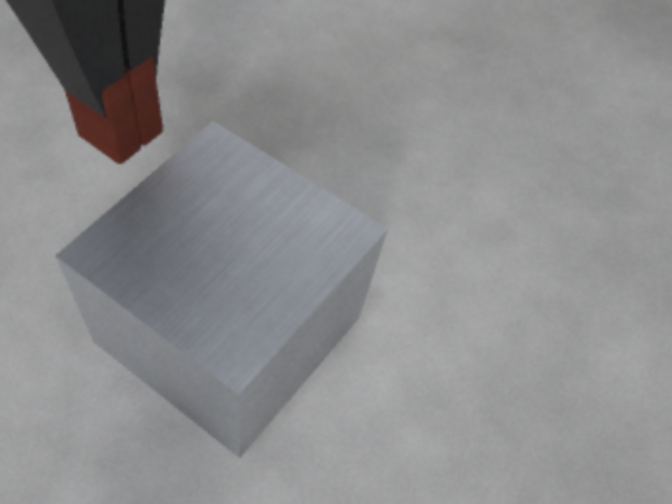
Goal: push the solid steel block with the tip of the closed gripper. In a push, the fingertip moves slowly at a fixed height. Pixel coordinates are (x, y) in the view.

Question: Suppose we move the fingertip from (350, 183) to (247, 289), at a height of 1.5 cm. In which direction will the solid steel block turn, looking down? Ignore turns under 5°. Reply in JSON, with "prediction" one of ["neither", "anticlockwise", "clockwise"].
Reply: {"prediction": "neither"}
